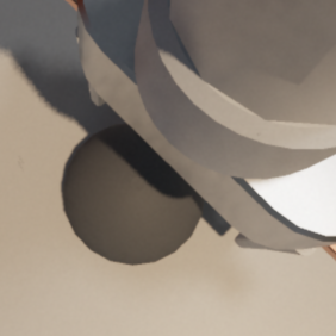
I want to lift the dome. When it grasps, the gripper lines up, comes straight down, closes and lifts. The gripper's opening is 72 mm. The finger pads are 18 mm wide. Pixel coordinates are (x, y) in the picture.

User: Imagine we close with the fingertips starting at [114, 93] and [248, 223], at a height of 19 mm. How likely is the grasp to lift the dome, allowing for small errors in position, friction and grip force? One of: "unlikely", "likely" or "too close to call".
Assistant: unlikely
